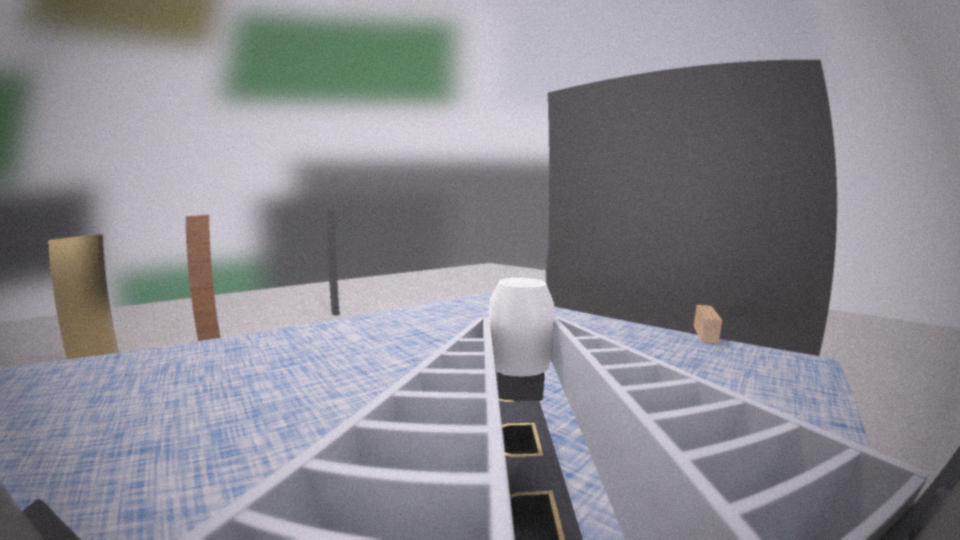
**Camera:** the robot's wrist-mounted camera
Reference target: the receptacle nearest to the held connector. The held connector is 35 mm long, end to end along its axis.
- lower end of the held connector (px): (517, 388)
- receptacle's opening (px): (514, 439)
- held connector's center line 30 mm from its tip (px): (521, 299)
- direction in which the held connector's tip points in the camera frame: [-0.01, 0.99, 0.14]
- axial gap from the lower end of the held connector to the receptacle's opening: 20.5 mm
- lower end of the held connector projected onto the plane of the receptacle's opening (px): (514, 439)
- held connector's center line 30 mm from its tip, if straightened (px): (520, 299)

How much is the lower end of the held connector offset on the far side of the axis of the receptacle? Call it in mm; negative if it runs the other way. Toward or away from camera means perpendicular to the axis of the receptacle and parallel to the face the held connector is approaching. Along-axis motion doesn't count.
0.0

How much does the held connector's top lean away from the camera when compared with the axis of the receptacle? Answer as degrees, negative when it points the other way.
0
